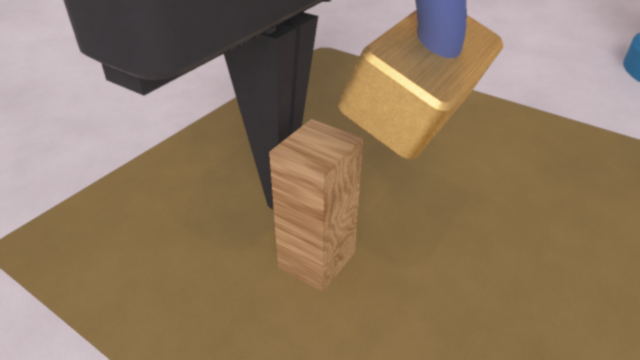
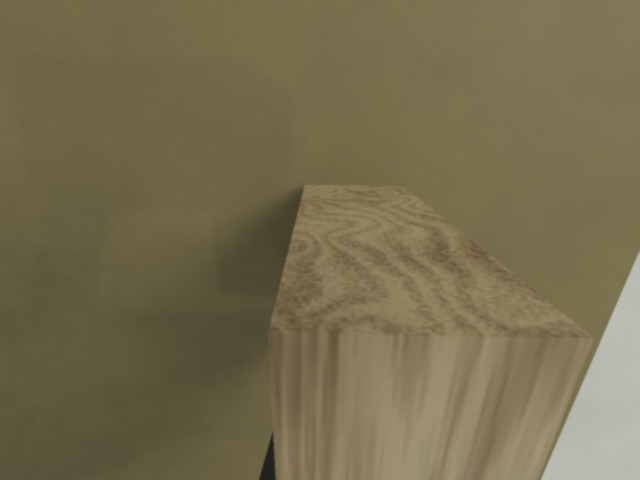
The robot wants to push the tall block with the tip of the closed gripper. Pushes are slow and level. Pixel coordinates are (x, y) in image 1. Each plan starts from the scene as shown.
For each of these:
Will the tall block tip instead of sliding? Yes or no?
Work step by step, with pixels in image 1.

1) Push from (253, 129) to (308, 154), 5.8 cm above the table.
Center of mass: (317, 208)
The push is 5.8 cm up, and the edge of the base is 1.2 cm past the center of mass.
Tipping takes table friction over about 0.2, and most tables have more.
Answer: Yes

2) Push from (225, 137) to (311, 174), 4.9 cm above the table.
Center of mass: (317, 208)
The push is 4.9 cm up, and the edge of the base is 1.2 cm past the center of mass.
Tipping takes table friction over about 0.2, and most tables have more.
Answer: Yes
